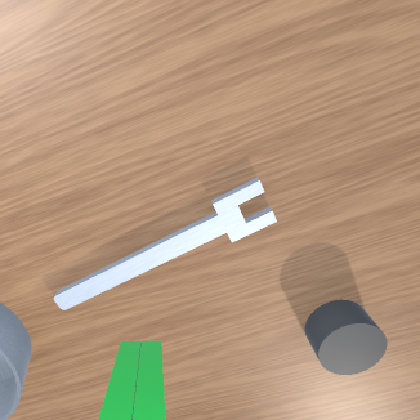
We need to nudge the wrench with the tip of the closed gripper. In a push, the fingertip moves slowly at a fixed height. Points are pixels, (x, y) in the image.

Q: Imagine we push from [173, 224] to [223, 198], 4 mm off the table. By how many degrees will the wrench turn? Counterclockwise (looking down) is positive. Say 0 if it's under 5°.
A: 0
